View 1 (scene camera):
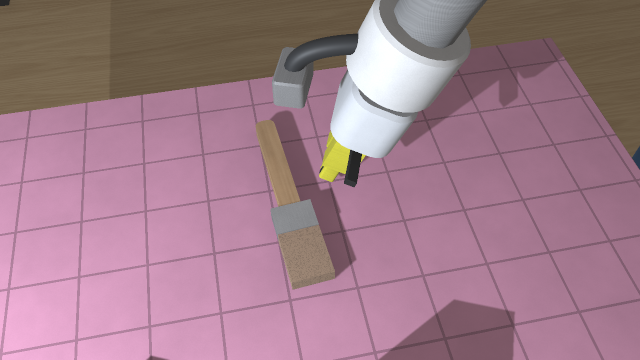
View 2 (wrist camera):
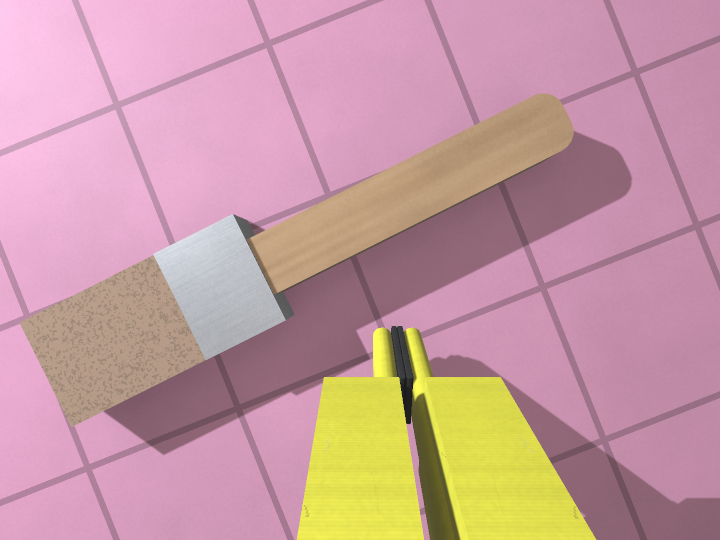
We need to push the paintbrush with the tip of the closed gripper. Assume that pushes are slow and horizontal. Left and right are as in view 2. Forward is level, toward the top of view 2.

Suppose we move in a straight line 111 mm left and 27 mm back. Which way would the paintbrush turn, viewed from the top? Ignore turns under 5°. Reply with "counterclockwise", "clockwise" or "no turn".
no turn
